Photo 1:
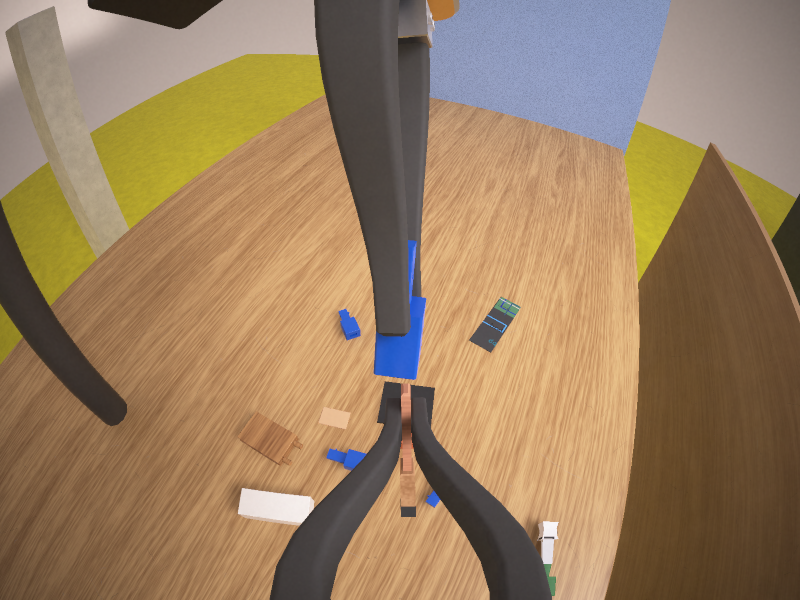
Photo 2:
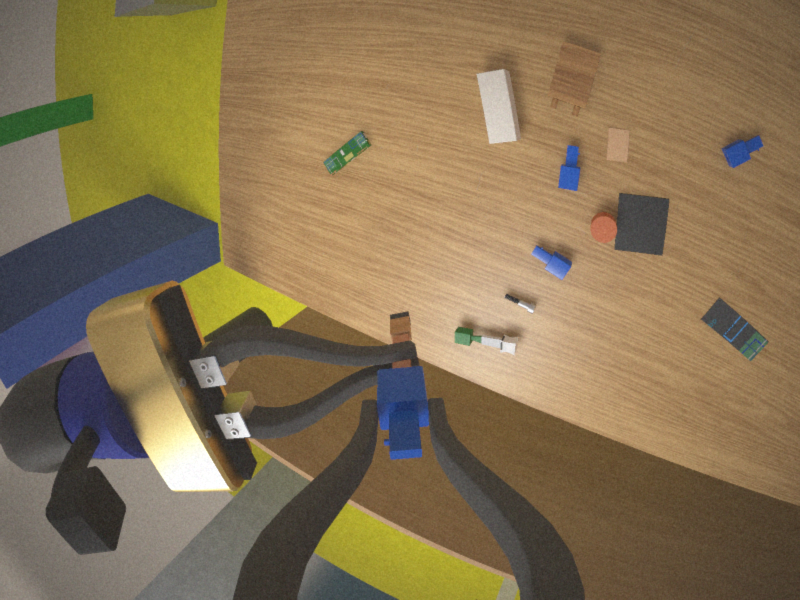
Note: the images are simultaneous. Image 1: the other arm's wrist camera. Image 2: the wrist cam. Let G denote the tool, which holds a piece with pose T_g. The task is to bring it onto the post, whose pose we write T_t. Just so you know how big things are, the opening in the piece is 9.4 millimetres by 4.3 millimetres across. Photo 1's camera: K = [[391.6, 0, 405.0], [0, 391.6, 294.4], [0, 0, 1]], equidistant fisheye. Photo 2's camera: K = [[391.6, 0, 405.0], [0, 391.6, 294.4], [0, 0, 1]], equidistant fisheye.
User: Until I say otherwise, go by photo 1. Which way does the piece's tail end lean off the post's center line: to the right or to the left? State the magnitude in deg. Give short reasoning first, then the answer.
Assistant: Leading end at (398, 364)
30 mm back along its center line: (404, 285)
If it were straight, that would be at (395, 285)
The difference has a component of 9.0 px to the right
At about 2.98 px/mm, that's 9.0 / 2.98 = 3.0 mm
Its tail end leans asin(3.0 / 30) = 6° that way, so its leading end points to the left
So: 6 degrees right
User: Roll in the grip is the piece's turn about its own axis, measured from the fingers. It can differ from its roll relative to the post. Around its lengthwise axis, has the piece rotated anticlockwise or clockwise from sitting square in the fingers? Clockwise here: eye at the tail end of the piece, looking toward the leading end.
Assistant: Anticlockwise
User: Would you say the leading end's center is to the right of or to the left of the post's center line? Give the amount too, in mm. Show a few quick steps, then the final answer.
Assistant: Leading end at (398, 364), post at (405, 388)
Gap along the axis ≈ 10.6 mm
Pushed straight on, it lands at (398, 388)
Its miss has a component of 6.9 px to the left
Scale that way ≈ 2.66 px/mm
Offset = 6.9 / 2.66 = 2.6 mm
So: 2.6 mm left
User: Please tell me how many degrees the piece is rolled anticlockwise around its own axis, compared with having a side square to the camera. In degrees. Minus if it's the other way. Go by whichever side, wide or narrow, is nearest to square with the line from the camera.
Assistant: -5
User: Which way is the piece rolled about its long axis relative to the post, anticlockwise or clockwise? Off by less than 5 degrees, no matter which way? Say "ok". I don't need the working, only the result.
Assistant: Clockwise
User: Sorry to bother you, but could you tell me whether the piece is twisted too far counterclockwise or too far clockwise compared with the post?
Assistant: Clockwise
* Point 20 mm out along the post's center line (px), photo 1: (404, 340)
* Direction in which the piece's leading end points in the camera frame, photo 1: [-0.08, 0.94, 0.32]
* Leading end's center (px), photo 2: (401, 380)
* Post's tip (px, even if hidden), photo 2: (402, 373)
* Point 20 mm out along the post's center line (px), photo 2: (403, 397)
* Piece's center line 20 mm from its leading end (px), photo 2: (403, 410)
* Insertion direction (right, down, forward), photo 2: [-0.03, -0.33, 0.94]
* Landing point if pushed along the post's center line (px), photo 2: (401, 369)
